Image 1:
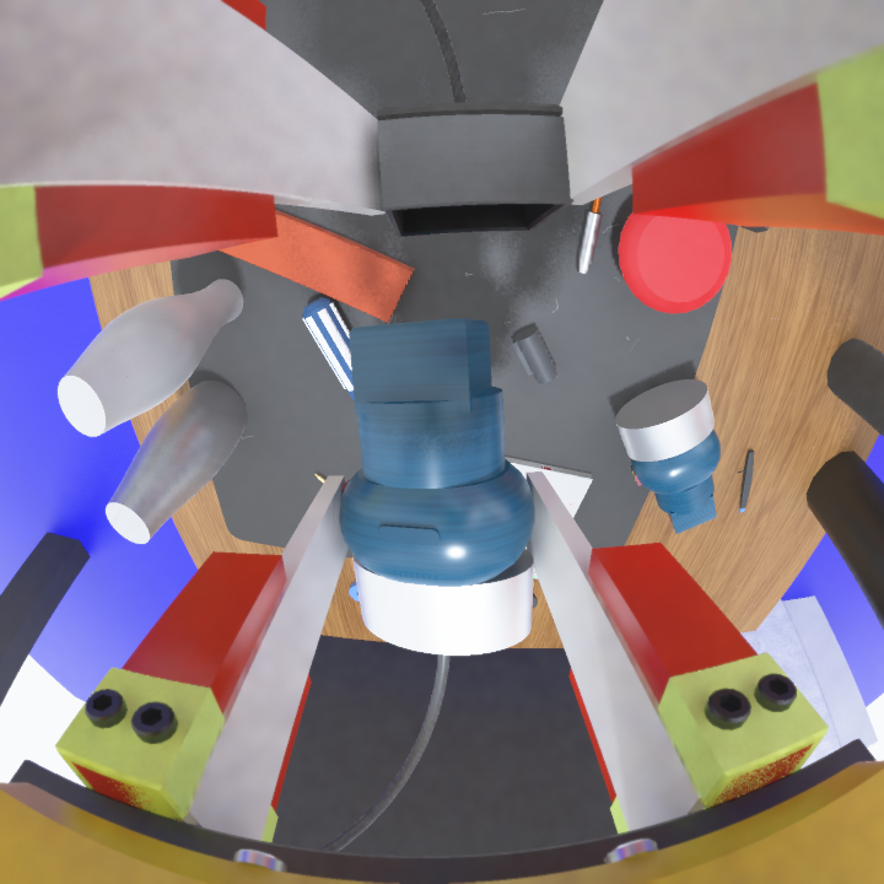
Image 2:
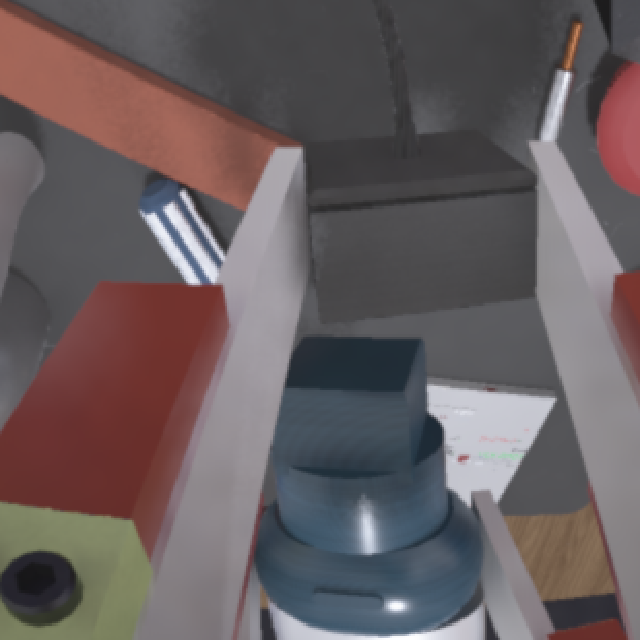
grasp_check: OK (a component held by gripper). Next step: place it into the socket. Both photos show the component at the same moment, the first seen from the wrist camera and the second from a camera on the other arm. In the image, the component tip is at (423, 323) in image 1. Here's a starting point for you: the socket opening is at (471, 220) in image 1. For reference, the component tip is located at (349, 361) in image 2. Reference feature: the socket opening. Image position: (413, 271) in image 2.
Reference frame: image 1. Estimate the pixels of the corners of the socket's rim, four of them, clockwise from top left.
(395, 210), (560, 205), (526, 229), (404, 235)
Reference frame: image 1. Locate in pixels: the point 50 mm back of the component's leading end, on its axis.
(435, 497)
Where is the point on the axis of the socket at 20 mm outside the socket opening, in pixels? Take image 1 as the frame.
(477, 299)
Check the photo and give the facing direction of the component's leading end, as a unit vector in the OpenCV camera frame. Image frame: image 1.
[-0.06, -0.97, -0.23]
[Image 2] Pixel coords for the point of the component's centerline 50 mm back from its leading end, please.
(366, 535)
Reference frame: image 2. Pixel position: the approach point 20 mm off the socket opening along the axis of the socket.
(418, 359)
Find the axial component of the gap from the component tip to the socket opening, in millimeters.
25.4 mm
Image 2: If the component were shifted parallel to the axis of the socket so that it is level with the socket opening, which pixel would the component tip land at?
(339, 257)
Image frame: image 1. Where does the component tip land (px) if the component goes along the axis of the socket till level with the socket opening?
(416, 231)
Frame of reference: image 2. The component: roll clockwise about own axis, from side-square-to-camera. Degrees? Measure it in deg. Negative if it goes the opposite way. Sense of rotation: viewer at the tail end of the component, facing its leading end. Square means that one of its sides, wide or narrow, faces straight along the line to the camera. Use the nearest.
-14
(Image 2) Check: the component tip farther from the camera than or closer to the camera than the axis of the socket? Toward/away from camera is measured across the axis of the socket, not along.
farther
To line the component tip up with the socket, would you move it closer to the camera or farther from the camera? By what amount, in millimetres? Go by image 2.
closer, 11.0 mm
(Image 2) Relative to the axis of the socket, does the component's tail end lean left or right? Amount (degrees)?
0 deg
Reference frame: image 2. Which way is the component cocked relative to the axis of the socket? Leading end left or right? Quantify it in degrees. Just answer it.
0 deg
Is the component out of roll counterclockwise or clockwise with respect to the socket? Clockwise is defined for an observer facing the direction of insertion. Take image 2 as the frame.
counterclockwise
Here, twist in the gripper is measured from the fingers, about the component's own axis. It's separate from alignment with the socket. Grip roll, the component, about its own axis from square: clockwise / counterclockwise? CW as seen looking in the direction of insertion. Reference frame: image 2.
counterclockwise
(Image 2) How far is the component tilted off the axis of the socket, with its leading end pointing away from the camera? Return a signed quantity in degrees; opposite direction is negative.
4
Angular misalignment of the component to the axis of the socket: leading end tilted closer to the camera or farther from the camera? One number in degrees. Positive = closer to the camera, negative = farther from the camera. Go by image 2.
-4
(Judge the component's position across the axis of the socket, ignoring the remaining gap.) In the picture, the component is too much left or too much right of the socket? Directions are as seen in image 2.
Too much left
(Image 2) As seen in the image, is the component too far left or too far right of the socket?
Too far left
